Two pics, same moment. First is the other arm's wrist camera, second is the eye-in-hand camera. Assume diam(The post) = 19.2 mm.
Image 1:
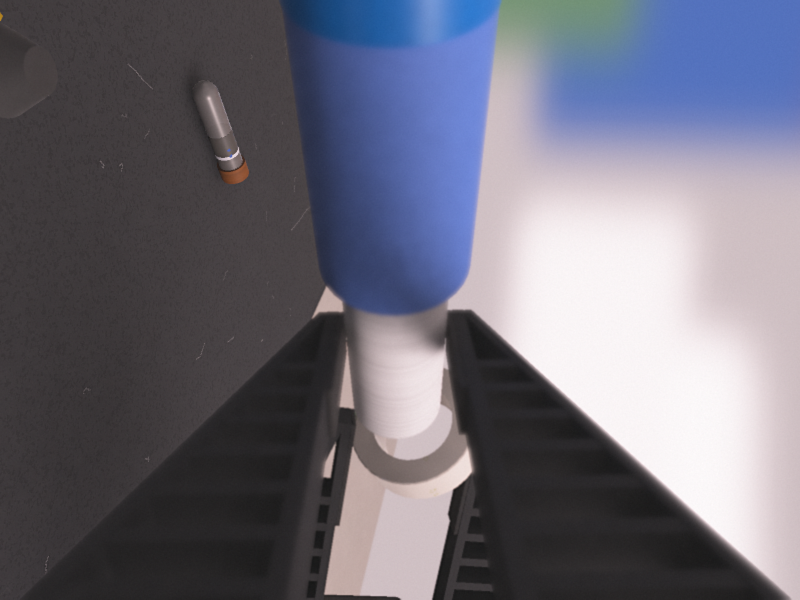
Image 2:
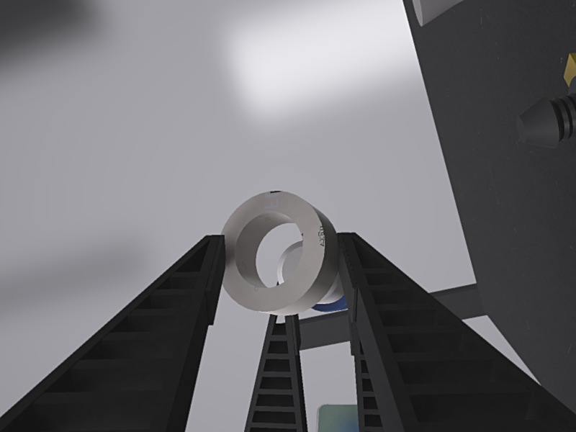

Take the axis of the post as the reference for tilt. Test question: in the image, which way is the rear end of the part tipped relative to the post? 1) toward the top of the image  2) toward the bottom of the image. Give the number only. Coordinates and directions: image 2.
1

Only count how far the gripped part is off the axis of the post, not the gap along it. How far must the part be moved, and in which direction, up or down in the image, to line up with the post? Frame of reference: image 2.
3.0 mm down

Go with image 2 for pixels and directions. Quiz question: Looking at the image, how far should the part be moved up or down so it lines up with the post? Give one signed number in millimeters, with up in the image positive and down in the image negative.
-3.0 mm

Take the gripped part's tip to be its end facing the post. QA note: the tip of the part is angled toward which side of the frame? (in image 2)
Right

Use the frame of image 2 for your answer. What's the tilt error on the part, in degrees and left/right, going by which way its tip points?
15.2° right

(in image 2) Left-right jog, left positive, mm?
-3.6 mm

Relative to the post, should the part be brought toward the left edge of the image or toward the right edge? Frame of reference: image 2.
It should be brought toward the right edge.
